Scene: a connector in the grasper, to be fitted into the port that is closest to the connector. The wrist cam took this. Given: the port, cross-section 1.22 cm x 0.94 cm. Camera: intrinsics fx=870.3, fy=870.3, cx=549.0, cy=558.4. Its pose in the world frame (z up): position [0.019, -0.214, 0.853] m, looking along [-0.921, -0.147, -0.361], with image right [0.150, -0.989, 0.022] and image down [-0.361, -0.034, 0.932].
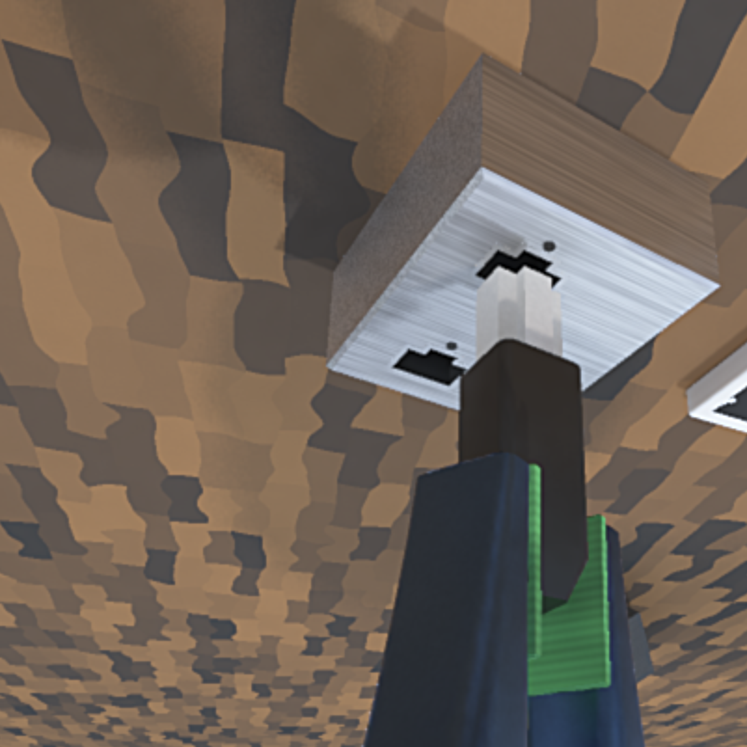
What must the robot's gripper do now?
It's lined up and straight, so slide it straight in.

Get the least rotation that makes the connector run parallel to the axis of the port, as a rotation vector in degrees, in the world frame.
[0, 0, 0]

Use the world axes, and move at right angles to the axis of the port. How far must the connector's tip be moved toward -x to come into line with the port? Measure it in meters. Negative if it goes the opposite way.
0.0002

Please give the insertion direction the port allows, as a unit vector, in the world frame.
[0.00, 0.00, -1.00]

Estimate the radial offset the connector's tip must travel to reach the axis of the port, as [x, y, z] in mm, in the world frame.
[-0.2, 0.0, 0.0]

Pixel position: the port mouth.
(518, 276)

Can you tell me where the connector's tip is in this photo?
(518, 290)

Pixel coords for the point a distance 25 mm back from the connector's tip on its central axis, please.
(520, 429)

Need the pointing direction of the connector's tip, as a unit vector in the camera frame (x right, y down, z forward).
[-0.02, -0.93, 0.36]

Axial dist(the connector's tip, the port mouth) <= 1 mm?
no

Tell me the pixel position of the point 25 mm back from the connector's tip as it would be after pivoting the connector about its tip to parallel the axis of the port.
(520, 429)

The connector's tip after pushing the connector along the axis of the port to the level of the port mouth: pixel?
(518, 275)
